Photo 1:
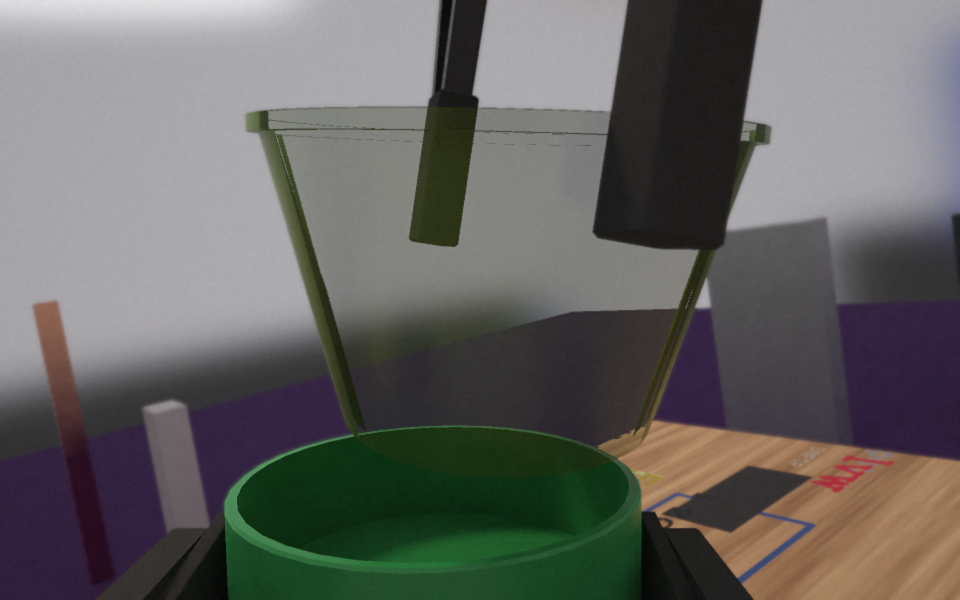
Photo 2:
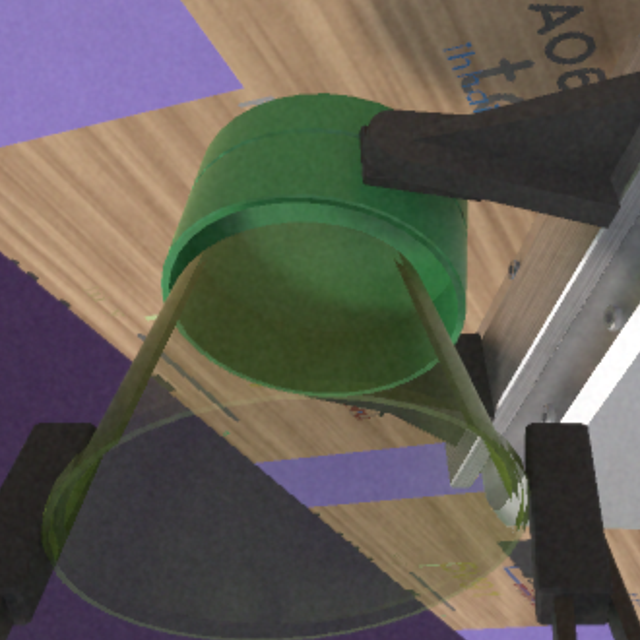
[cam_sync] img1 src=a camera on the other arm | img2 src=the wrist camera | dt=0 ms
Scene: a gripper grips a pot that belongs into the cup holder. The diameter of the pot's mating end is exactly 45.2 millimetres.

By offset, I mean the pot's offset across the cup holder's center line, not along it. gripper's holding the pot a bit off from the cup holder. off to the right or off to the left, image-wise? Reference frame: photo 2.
to the left
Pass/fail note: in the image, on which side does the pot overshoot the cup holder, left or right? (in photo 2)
Left
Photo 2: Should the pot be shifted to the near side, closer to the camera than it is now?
No
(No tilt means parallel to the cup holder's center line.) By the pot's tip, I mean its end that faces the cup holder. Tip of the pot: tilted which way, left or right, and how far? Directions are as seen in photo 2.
8.0° to the left
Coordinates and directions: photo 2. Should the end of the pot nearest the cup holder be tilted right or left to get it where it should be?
right
